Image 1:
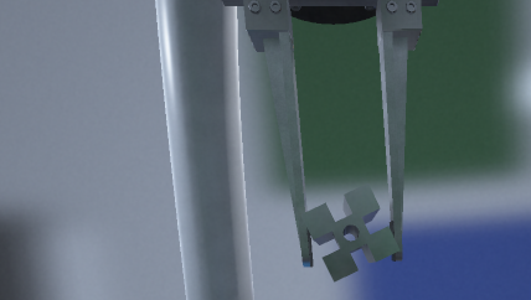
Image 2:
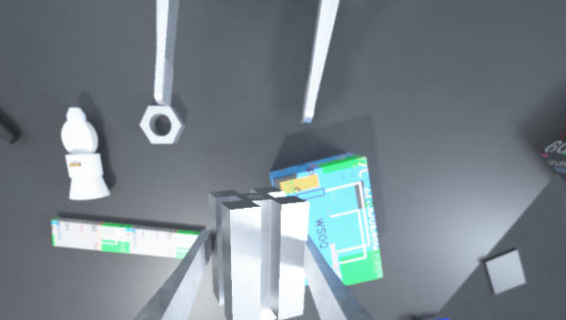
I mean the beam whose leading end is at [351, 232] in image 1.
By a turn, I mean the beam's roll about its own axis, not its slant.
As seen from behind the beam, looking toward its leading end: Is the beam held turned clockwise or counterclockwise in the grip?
Clockwise
